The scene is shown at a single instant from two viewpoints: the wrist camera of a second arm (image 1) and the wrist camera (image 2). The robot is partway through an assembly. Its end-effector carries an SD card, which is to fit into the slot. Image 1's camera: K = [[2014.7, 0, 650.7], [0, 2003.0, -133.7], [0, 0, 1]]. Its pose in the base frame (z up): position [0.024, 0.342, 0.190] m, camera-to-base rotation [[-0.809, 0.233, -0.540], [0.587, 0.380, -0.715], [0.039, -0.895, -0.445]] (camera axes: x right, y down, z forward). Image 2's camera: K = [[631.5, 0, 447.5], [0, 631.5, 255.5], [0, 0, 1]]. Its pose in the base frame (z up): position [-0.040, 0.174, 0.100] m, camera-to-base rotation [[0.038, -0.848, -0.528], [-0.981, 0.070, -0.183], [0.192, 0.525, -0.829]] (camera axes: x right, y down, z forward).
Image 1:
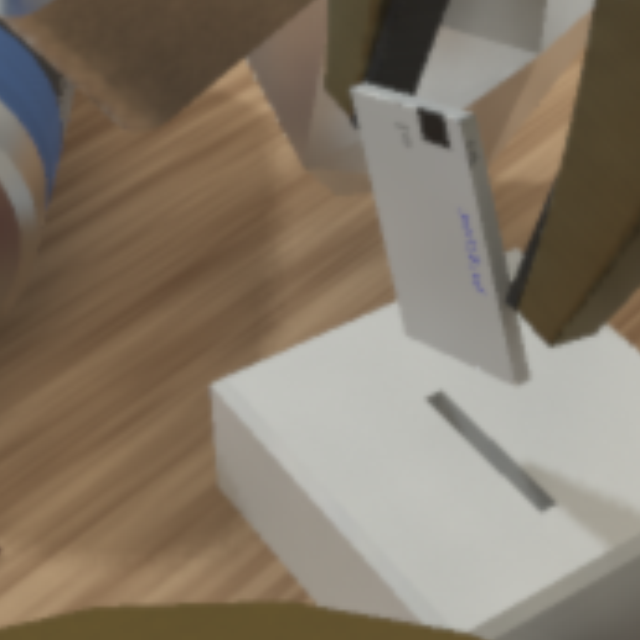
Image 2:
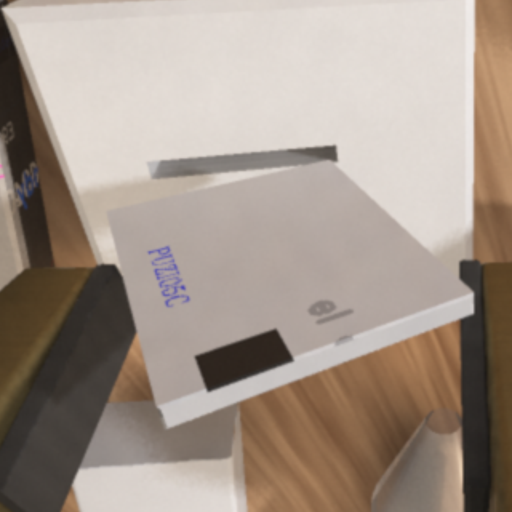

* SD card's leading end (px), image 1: (466, 358)
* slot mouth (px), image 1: (489, 449)
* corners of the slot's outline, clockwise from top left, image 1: (424, 398), (441, 390), (558, 503), (540, 513)
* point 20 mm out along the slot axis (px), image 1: (489, 318)
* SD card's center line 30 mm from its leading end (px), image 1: (413, 116)
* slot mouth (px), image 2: (245, 161)
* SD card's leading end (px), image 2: (227, 191)
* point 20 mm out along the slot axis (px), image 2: (231, 236)
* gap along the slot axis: 15.9 mm
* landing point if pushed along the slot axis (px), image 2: (239, 138)
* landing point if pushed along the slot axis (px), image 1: (466, 461)

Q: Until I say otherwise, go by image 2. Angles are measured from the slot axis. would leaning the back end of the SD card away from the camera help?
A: yes

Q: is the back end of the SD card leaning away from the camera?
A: no

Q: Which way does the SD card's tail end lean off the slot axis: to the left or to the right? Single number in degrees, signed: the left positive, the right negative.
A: -18

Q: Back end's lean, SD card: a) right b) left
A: a

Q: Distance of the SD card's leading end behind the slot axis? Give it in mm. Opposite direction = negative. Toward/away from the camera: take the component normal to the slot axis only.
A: -3.1

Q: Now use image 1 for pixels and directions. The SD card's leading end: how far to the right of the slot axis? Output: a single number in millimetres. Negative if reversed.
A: -2.7

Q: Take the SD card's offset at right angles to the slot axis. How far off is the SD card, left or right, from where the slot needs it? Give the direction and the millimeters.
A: 2.7 mm left

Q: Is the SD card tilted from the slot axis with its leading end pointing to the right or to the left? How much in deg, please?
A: right, 11 deg

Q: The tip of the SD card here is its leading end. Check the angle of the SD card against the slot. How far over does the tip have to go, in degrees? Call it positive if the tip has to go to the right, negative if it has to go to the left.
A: -11°

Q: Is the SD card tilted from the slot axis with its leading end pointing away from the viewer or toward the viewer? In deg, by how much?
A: toward, 16 deg

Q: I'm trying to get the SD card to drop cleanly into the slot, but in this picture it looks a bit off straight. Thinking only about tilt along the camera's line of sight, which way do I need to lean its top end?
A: Toward the camera
